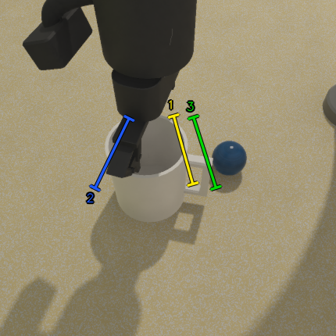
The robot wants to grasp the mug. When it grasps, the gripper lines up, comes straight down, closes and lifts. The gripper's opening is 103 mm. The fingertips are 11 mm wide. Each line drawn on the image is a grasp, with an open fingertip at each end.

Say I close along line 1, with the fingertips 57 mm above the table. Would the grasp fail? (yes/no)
no
